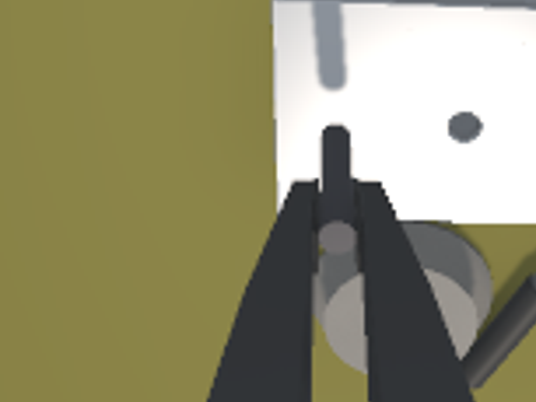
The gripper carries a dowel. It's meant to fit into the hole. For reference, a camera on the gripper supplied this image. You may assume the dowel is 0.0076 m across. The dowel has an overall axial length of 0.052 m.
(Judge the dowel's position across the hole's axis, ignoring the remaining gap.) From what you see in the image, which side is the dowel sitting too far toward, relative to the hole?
The left

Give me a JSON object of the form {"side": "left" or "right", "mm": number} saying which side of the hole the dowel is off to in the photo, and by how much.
{"side": "left", "mm": 34.1}

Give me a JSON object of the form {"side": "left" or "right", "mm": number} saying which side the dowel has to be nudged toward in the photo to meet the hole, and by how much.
{"side": "right", "mm": 34.1}

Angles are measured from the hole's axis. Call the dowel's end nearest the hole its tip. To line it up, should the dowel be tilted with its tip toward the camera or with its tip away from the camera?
Tilt it 5° with its tip toward the camera.

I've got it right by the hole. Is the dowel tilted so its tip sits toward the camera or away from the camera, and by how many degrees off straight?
Tip away from the camera, 5°

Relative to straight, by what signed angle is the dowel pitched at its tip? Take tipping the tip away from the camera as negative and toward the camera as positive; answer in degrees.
-5°

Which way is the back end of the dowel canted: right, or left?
It's canted right.

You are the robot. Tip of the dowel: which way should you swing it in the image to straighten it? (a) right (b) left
a

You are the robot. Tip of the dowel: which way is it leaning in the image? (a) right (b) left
b

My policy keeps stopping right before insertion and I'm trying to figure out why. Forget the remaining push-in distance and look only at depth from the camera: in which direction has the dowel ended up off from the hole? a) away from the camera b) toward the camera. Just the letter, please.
b

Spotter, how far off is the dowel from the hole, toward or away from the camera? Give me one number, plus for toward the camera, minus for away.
+4.5 mm
